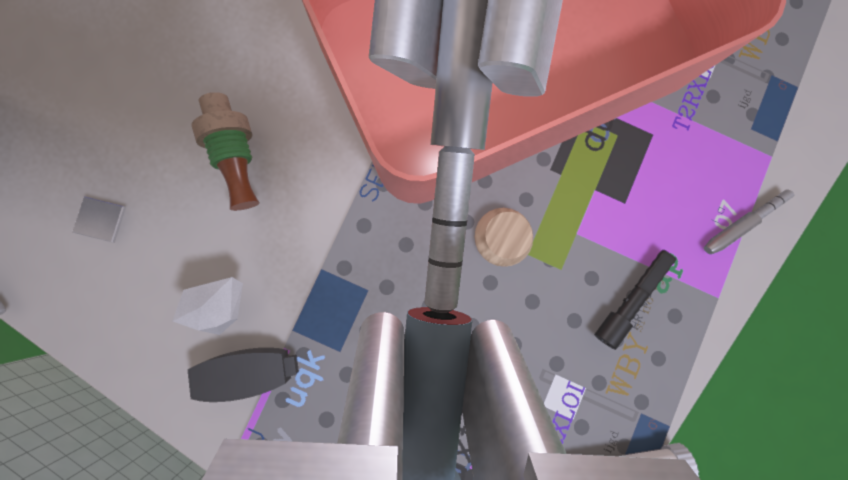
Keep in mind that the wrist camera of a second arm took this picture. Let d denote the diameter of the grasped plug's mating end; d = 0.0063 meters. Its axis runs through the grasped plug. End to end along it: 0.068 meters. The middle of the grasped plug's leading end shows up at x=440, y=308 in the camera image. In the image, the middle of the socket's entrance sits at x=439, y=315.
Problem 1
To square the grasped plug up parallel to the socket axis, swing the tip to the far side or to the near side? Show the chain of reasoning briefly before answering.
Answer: If it were straight, the grasped plug would be seen about 77° from end-on
It's seen about 68° from end-on
Its tail end leans 77 - 68 = 9° to the near side, so its tip points to the far side
=> Near side
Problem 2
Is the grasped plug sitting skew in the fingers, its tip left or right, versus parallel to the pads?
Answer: Right
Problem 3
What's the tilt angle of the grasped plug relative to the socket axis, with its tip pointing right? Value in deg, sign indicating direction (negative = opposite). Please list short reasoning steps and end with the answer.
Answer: Tip at x=440, y=308
50 mm back along its center line: x=470, y=22
If it were straight, that would be at x=469, y=38
The difference has a component of 0.7 px left
At about 5.79 px/mm, that's 0.7 / 5.79 = 0.1 mm
Its tail end leans asin(0.1 / 50) = 0° that way
=> 0
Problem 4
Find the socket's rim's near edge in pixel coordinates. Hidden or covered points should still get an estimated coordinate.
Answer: x=439, y=319
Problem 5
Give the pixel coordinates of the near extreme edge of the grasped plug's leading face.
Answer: x=439, y=312
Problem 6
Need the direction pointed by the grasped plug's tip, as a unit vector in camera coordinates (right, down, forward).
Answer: [-0.09, 0.97, 0.21]
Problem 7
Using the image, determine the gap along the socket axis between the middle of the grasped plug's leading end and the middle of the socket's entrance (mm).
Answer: 1.4 mm
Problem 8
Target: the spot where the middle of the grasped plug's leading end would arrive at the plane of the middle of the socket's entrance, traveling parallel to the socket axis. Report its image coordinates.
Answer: x=439, y=315
